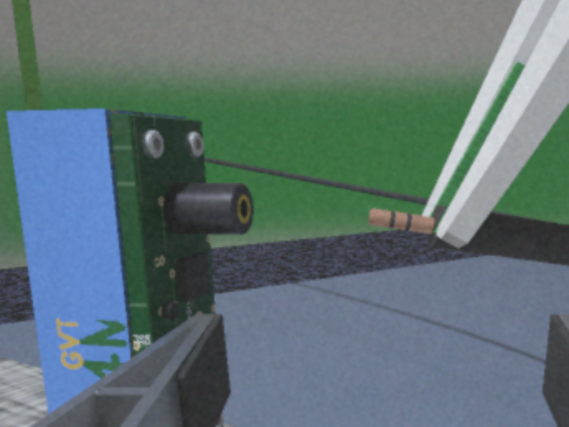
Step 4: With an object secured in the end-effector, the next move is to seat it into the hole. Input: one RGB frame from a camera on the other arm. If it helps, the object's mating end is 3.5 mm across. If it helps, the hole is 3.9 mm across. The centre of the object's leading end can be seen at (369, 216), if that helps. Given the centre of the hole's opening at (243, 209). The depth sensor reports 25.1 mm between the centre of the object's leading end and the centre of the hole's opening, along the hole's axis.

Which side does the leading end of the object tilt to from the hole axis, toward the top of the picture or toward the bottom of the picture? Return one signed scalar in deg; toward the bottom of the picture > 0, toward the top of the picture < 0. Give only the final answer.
-8
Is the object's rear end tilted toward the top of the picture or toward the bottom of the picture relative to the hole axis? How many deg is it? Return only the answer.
Down, 8 degrees
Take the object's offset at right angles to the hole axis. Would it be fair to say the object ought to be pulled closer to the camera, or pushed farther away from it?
pulled
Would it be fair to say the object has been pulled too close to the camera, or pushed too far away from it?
pushed
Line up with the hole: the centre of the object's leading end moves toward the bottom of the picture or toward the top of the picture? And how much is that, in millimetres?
Up, 1 mm
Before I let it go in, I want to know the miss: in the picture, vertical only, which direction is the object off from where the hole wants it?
Down
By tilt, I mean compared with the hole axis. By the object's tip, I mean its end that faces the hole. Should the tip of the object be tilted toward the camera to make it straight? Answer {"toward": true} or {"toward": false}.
{"toward": false}
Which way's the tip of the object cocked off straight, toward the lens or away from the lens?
Toward
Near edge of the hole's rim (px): (239, 208)
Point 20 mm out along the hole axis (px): (337, 209)
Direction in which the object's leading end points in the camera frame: [-0.98, -0.13, -0.16]
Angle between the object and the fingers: 70 degrees
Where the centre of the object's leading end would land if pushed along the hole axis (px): (255, 215)
